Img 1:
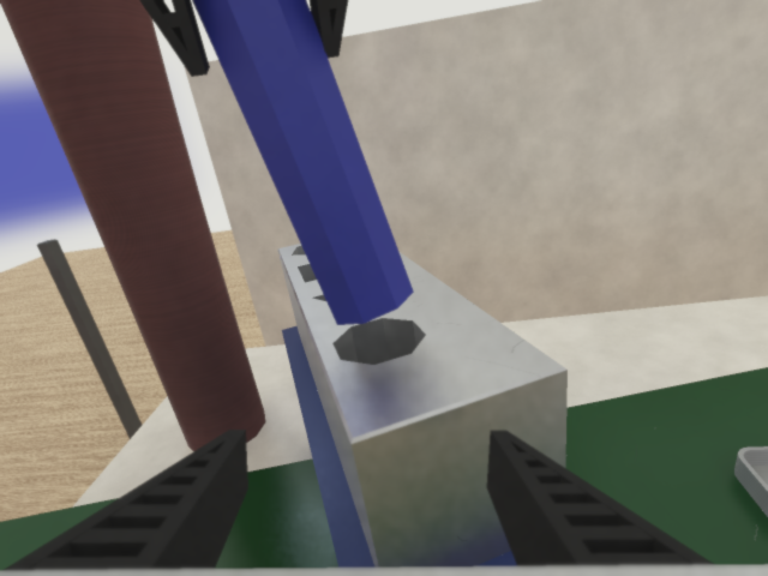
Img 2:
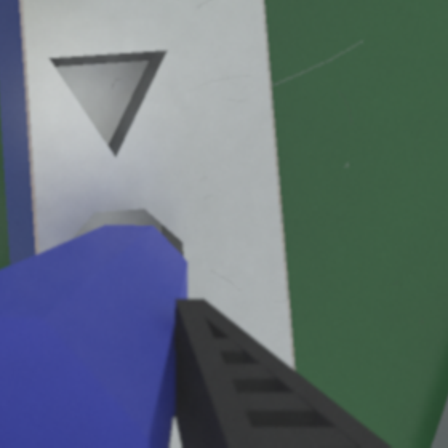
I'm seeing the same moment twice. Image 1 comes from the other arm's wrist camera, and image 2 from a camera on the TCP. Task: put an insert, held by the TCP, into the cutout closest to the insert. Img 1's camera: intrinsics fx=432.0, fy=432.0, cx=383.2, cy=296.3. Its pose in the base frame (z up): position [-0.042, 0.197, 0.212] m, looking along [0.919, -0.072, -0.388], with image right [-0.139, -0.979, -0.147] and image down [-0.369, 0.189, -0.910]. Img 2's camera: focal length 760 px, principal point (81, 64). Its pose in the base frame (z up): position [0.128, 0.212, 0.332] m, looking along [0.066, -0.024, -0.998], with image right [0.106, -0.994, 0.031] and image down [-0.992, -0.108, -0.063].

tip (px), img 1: (372, 303)
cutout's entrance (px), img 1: (378, 339)
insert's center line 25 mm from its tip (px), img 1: (344, 234)
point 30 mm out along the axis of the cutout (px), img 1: (364, 257)
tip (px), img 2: (129, 284)
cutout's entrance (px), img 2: (123, 272)
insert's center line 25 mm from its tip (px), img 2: (116, 301)
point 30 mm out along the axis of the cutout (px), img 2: (136, 302)
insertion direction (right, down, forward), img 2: [-0.03, 0.06, 1.00]
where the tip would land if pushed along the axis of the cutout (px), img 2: (124, 272)
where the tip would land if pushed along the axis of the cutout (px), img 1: (378, 339)

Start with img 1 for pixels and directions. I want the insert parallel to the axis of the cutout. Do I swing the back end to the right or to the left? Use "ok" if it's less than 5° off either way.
right

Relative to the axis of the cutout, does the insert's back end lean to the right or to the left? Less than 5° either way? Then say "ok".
left

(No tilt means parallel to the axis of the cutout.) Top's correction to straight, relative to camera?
3° toward the camera.

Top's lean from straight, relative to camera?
3° away from the camera.
